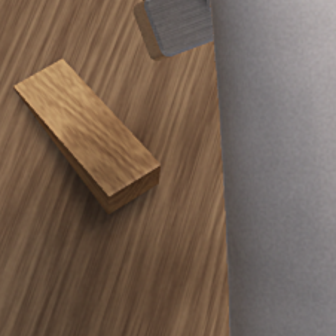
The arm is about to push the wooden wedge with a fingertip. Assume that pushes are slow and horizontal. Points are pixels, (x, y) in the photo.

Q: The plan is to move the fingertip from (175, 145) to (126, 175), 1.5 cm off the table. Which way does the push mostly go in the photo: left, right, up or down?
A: left

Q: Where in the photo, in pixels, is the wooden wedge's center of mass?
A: (97, 145)

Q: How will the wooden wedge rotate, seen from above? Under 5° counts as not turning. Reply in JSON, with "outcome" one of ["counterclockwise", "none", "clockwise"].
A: {"outcome": "clockwise"}
